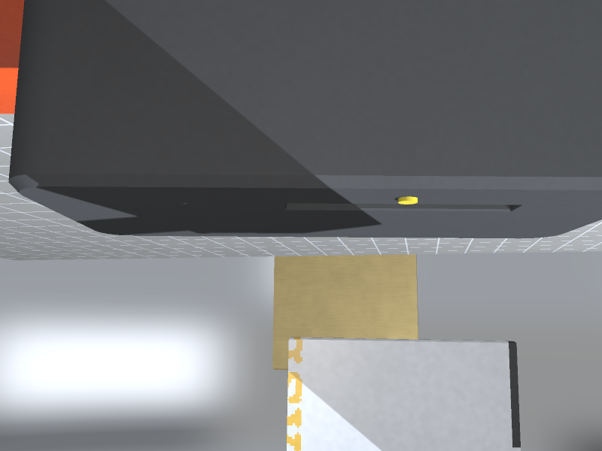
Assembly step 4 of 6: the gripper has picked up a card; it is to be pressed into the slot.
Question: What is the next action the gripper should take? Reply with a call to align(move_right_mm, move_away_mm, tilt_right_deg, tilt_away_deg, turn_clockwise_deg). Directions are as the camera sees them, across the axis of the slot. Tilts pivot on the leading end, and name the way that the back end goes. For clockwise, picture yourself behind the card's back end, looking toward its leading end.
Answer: align(0.2, 0.1, 1, 0, 0)
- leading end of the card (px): (401, 339)
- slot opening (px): (400, 207)
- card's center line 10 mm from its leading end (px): (401, 436)
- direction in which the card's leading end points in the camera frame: [0.02, -0.99, 0.17]
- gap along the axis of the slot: 14 mm
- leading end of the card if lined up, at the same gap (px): (403, 339)
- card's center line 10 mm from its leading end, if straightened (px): (402, 436)
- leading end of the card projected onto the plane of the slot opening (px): (398, 207)
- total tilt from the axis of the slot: 0.6°
